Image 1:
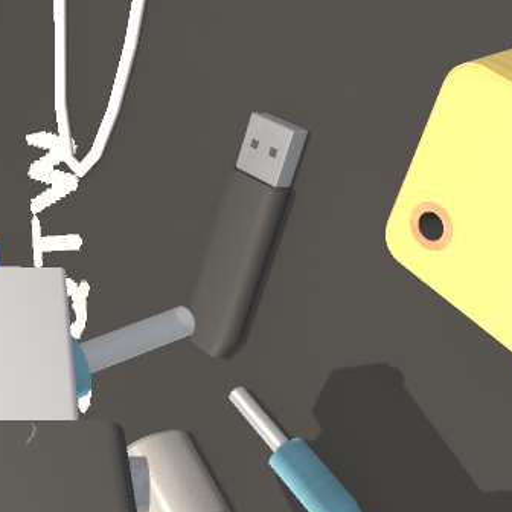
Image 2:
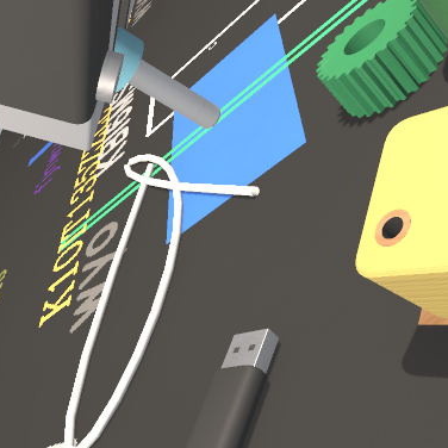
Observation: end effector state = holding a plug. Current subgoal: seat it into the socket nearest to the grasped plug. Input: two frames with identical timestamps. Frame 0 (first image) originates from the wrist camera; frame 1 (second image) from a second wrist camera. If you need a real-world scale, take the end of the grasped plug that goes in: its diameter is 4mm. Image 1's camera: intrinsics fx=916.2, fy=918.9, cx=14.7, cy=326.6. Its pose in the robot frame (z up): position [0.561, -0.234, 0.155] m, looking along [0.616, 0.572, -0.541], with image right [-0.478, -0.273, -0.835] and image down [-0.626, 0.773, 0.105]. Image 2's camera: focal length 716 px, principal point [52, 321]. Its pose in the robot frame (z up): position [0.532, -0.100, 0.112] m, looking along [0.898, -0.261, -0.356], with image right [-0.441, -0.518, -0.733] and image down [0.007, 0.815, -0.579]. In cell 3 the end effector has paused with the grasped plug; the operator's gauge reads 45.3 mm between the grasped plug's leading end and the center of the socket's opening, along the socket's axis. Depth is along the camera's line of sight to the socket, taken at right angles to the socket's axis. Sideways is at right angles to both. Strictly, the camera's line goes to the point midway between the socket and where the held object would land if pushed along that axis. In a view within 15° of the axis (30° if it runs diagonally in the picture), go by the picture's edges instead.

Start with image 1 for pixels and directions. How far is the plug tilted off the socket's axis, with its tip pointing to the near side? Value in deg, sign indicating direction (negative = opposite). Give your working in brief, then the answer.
If it were straight, the plug would be seen about 58° from end-on
It's seen about 58° from end-on
Its back end leans 58 - 58 = 0°
=> 0
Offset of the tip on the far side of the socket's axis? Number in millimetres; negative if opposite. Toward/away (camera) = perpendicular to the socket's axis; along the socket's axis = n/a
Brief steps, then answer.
Image 1: tip at [188, 319], socket at [430, 226]
Image 2: tip at [214, 119], socket at [392, 227]
Let g be the gap along the axis, d the offset away from image 1's camera, and s the offset downward in image 1
s ≈ 0.0 mm
In image 1 it looks 31.2 mm out along the axis: 0.69 g + 0.72 d = 31.2
In image 2 it looks -0.3 mm across the axis (down is positive): 0.99 d + 0.11 s = -0.3
Solving: g = 45.5 mm, d = -0.3 mm
=> -0.3
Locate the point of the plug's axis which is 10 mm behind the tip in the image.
[125, 343]
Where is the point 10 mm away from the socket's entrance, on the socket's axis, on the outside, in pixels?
[382, 244]
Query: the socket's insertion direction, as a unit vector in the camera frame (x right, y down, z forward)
[0.88, -0.31, 0.36]
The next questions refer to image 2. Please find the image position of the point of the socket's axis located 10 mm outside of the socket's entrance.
[357, 206]
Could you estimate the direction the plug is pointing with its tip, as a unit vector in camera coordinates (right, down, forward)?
[0.85, 0.34, 0.41]
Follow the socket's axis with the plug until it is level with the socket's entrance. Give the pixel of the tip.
[393, 226]
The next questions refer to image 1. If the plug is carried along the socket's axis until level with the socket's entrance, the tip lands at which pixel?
[432, 225]
